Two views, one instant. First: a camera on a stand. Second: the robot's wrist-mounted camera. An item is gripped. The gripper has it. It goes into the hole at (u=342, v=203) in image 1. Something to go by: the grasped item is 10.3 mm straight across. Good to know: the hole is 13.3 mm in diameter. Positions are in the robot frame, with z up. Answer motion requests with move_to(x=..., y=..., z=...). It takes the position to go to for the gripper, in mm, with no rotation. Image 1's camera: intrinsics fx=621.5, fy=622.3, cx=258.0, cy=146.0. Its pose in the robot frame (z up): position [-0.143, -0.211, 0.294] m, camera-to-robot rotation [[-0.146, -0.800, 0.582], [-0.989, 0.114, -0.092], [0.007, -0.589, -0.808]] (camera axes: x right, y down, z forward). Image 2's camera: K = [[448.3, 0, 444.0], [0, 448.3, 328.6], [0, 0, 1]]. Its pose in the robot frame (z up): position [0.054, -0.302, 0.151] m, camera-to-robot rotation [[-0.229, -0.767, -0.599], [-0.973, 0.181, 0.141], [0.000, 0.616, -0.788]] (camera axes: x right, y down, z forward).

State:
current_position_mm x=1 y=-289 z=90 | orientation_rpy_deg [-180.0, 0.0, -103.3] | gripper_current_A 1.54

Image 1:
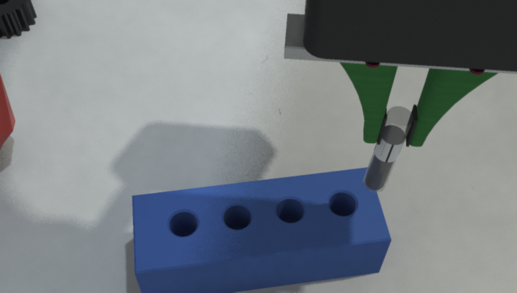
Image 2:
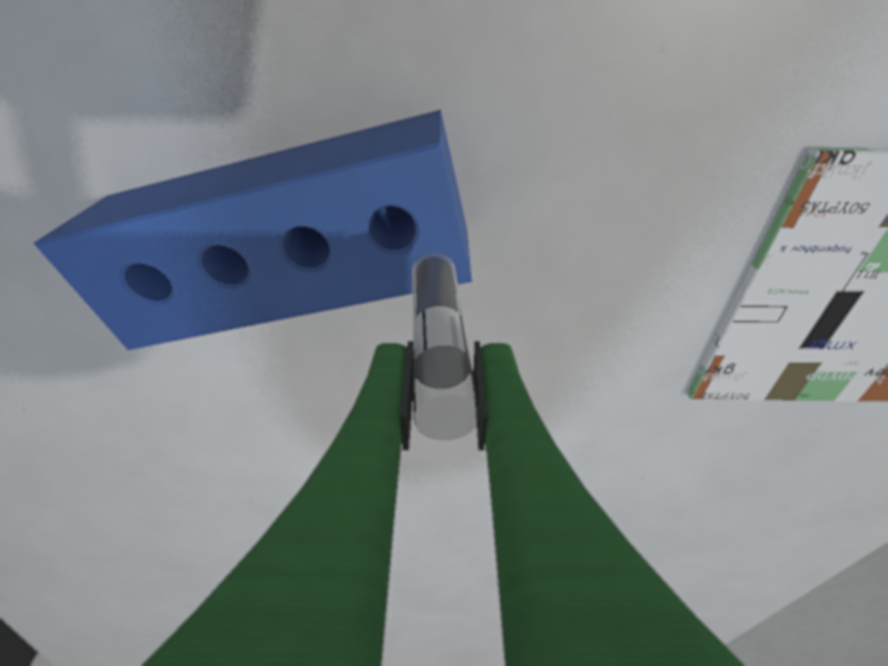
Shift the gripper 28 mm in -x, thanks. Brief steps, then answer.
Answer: Now at x=1 y=-289 z=90
Move by x=-28 y=0 z=0
x: 1 - 28 = -27
y: -289 + 0 = -289
z: 90 + 0 = 90
=> move_to(x=-27, y=-289, z=90)
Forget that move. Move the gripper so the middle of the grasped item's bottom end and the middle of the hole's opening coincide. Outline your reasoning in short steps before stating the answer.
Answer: Now at x=1 y=-289 z=90
Move by x=4 y=11 z=-20
x: 1 + 4 = 5
y: -289 + 11 = -278
z: 90 - 20 = 70
=> move_to(x=5, y=-278, z=70)
